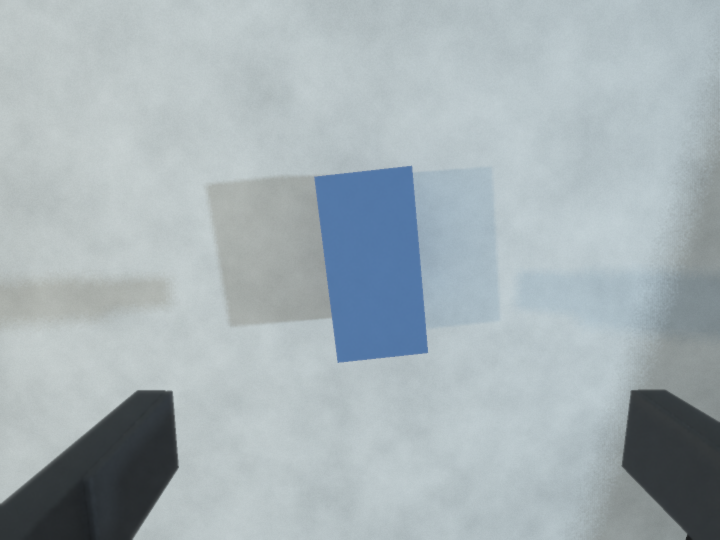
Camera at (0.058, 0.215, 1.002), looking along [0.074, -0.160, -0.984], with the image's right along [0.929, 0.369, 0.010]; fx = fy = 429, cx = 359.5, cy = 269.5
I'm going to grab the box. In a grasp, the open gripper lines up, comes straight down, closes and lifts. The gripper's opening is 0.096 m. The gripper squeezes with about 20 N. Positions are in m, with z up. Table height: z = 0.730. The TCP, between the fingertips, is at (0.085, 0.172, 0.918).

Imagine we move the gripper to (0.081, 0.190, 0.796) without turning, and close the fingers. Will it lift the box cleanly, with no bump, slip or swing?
Yes.

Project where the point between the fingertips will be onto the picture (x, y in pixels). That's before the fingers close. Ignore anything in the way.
(381, 260)

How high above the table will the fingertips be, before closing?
0.066 m

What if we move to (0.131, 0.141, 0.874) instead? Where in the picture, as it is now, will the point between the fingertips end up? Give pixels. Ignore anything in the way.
(476, 483)

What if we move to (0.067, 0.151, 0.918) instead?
(288, 483)
